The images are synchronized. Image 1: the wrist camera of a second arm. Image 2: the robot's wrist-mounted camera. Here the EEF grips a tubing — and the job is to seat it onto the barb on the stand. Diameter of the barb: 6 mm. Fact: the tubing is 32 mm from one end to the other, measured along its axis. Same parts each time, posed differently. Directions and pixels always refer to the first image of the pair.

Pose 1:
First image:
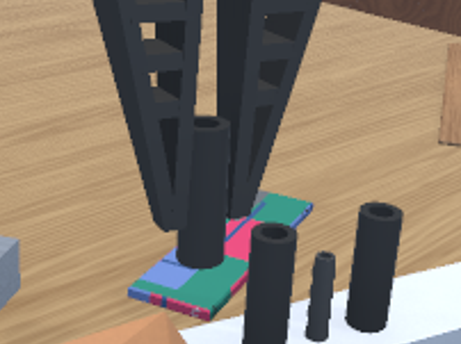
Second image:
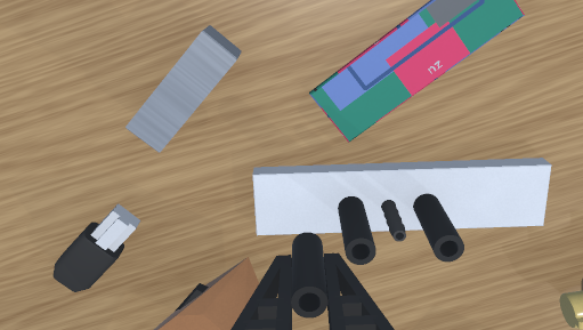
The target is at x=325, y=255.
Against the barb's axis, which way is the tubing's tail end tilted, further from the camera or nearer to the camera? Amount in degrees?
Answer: further, 1.6°

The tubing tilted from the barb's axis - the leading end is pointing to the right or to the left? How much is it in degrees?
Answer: right, 1.2°

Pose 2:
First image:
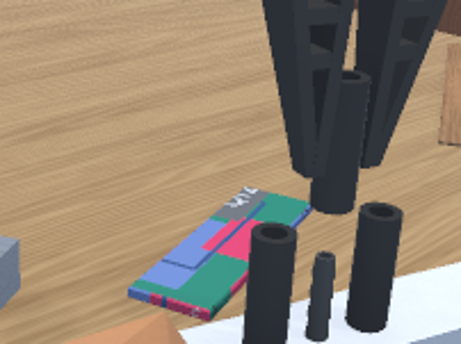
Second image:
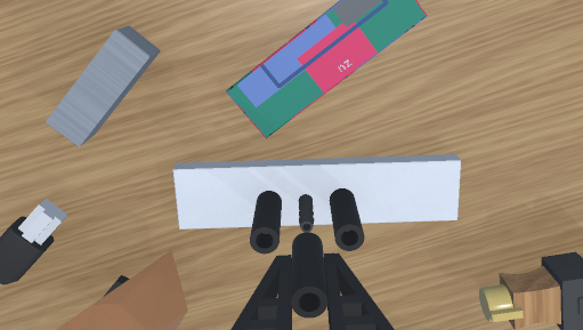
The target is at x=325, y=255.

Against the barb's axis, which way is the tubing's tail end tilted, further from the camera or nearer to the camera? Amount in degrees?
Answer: 0.0°

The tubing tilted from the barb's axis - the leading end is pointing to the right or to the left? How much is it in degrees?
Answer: 0.0°

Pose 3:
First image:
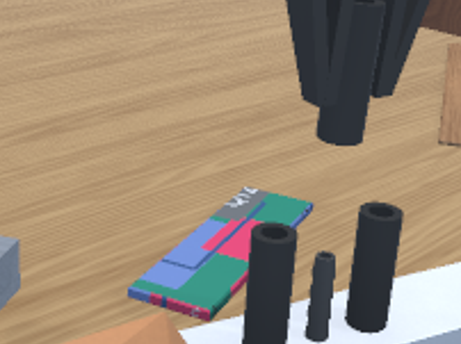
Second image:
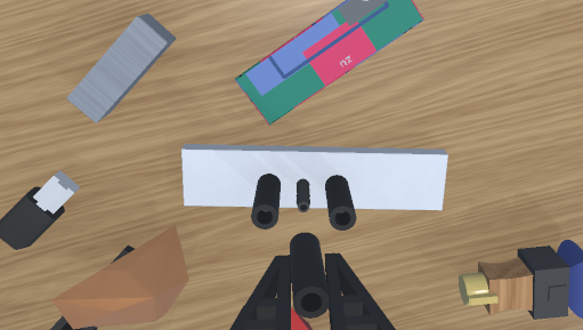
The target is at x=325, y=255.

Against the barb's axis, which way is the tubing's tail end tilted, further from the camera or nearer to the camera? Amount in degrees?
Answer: further, 1.6°

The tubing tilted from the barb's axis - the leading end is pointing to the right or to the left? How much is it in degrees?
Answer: left, 2.3°

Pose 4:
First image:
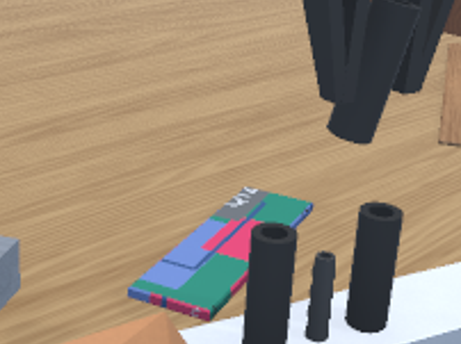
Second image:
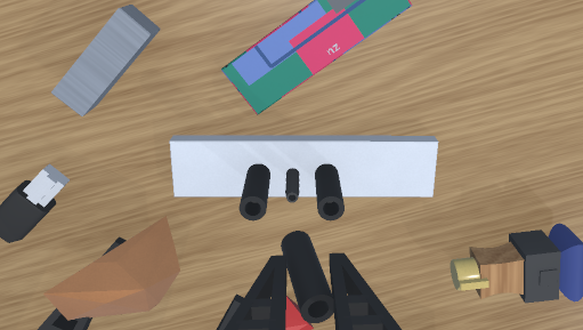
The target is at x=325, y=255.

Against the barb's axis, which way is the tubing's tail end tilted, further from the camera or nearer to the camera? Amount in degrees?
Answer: further, 4.0°

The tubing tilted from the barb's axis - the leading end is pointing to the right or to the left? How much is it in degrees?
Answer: left, 12.5°

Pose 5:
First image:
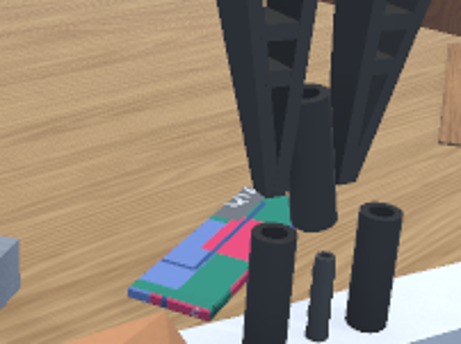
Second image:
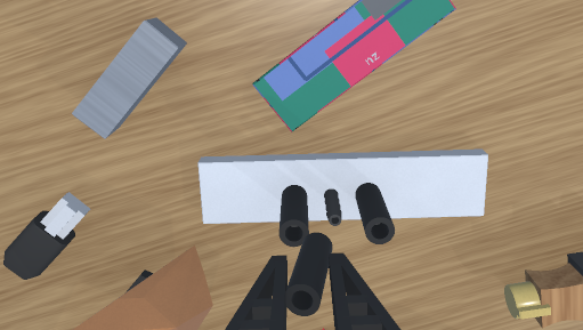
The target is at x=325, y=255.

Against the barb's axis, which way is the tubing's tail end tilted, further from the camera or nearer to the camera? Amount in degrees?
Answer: nearer, 5.9°

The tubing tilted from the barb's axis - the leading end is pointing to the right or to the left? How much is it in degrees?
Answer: right, 8.6°
